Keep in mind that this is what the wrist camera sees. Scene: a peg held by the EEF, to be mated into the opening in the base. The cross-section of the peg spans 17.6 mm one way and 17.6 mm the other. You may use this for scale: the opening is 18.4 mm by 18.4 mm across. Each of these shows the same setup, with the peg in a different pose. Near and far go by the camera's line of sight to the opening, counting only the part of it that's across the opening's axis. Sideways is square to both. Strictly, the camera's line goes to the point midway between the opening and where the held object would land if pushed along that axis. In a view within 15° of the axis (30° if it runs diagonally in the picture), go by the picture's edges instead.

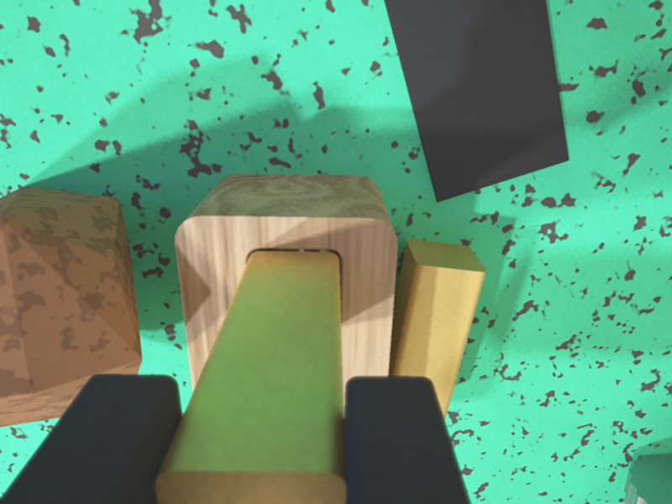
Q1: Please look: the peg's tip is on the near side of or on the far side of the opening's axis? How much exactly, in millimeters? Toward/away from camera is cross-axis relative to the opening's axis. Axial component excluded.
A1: 0 mm
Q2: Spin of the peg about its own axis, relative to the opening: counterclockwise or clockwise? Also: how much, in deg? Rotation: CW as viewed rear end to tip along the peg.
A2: 0 deg
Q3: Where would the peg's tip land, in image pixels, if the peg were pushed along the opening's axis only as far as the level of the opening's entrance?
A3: (294, 291)
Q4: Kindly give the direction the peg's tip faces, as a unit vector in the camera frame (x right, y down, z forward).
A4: [-0.01, -0.38, 0.92]
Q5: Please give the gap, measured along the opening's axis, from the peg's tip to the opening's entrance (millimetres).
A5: 0 mm

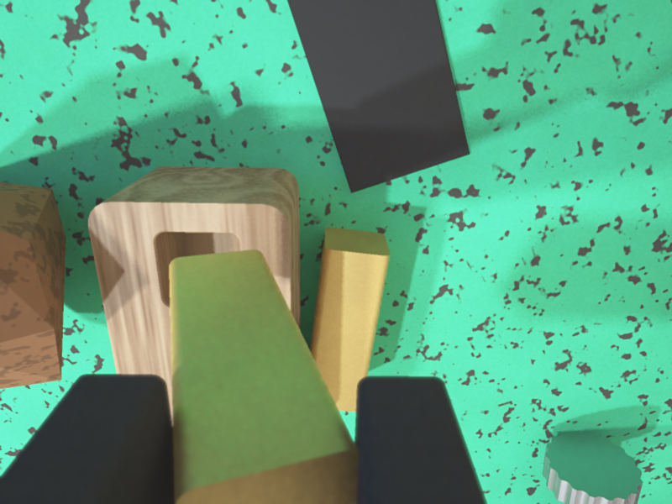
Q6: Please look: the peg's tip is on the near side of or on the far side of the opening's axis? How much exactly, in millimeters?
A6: near side, 5 mm
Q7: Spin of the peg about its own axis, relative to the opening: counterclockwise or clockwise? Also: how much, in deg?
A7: 0 deg
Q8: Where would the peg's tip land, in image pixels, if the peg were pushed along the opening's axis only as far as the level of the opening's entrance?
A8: (233, 266)
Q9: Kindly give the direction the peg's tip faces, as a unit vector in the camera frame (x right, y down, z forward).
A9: [-0.32, -0.37, 0.87]
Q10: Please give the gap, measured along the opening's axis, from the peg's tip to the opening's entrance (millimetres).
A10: 14 mm

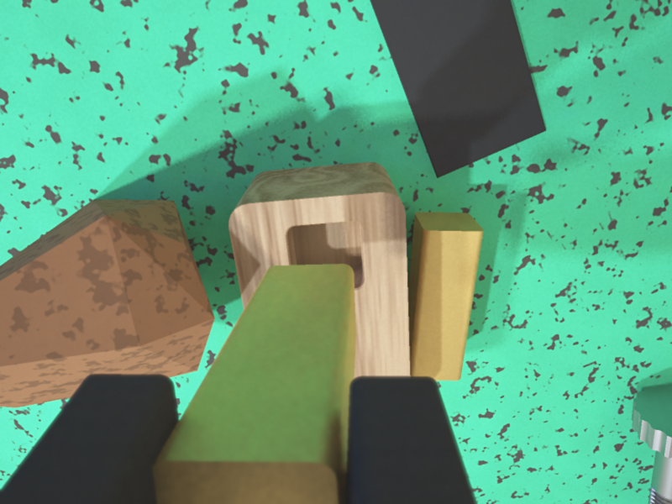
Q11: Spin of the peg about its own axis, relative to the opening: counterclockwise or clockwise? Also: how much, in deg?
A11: clockwise, 2 deg
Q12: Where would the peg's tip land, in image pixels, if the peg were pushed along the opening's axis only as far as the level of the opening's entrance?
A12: (315, 258)
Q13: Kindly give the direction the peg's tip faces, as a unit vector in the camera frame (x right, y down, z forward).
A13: [0.07, -0.32, 0.95]
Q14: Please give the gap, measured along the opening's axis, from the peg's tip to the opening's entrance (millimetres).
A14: 24 mm

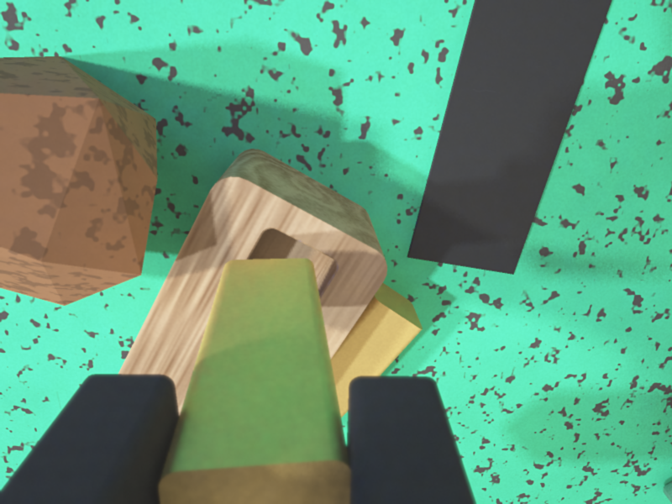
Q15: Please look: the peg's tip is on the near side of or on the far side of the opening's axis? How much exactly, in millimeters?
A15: 0 mm
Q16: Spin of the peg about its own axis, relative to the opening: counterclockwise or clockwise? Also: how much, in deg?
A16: counterclockwise, 29 deg
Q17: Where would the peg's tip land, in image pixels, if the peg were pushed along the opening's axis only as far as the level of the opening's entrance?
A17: (274, 275)
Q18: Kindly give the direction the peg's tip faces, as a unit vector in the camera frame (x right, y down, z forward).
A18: [-0.11, -0.34, 0.93]
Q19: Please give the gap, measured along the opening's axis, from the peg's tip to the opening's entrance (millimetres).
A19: 12 mm

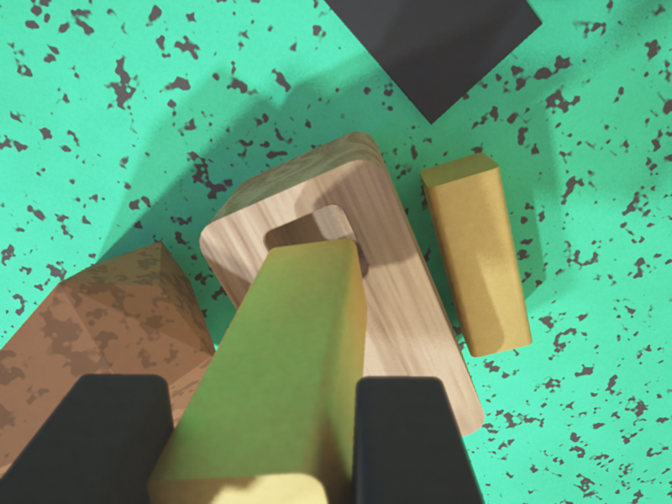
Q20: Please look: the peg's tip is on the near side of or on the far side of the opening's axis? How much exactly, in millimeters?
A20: far side, 1 mm
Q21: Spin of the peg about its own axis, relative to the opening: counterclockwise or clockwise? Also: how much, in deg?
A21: clockwise, 14 deg
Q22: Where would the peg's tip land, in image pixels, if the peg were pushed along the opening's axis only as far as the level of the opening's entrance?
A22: (321, 261)
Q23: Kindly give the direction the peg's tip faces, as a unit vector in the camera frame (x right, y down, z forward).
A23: [0.10, -0.42, 0.90]
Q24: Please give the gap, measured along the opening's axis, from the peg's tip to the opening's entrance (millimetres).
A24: 10 mm

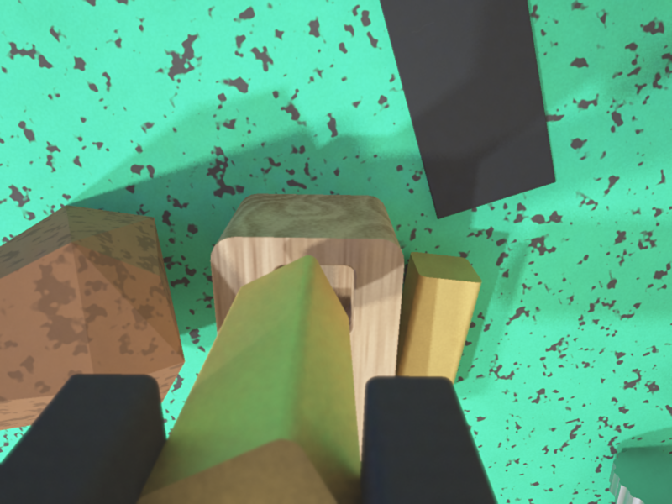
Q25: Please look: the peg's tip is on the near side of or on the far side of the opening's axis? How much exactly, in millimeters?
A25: near side, 5 mm
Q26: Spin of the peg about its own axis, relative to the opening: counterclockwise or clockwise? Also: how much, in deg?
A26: counterclockwise, 28 deg
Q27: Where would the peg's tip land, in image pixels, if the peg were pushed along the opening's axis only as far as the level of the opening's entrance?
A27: (297, 281)
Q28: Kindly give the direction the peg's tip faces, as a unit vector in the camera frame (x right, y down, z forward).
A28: [-0.01, -0.31, 0.95]
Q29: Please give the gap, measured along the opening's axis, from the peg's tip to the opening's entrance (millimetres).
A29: 12 mm
